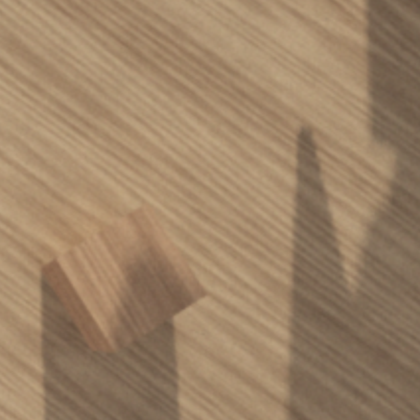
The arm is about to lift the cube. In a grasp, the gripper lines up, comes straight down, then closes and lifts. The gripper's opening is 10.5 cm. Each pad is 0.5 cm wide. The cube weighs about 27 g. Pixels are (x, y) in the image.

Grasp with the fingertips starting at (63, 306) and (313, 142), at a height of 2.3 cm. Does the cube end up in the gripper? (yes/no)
yes
